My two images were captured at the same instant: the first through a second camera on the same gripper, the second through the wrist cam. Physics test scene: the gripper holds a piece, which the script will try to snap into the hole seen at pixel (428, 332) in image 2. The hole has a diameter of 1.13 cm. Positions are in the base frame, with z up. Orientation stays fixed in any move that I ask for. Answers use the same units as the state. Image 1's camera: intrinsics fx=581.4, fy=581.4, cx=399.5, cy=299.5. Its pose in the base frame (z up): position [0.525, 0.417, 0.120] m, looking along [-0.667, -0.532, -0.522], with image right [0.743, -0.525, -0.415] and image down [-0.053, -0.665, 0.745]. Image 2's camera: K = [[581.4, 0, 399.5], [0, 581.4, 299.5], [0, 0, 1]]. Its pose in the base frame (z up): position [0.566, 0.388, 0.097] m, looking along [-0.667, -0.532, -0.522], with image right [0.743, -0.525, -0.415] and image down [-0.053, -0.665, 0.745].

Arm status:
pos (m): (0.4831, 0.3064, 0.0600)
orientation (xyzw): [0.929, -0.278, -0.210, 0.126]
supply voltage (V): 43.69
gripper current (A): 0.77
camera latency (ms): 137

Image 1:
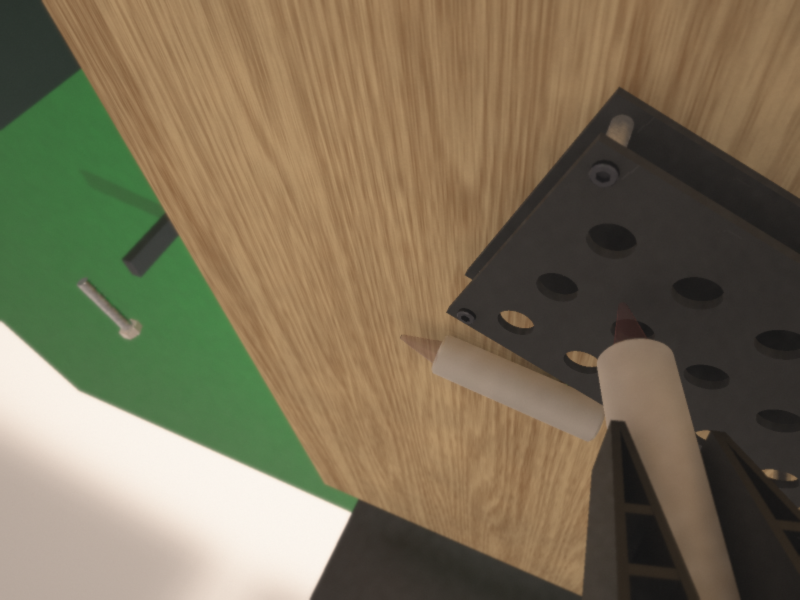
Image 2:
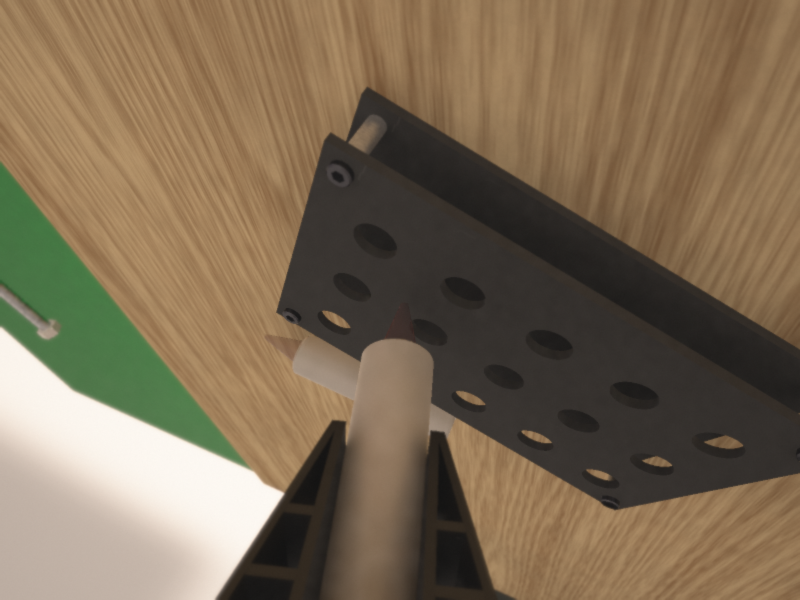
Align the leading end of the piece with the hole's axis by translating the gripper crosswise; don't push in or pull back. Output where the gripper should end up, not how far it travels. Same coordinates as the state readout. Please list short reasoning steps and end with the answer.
Now at (0.4831, 0.3064, 0.0600)
Move by (-0.0024, -0.0138, 0.0000)
x: 0.4831 - 0.0024 = 0.4807
y: 0.3064 - 0.0138 = 0.2926
z: 0.0600 + 0.0000 = 0.0600
=> (0.4807, 0.2926, 0.0600)
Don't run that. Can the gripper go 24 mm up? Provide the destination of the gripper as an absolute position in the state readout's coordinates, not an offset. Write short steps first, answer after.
Now at (0.4831, 0.3064, 0.0600)
Move by (0.0000, 0.0000, 0.0240)
x: 0.4831 + 0.0000 = 0.4831
y: 0.3064 + 0.0000 = 0.3064
z: 0.0600 + 0.0240 = 0.0840
=> (0.4831, 0.3064, 0.0840)
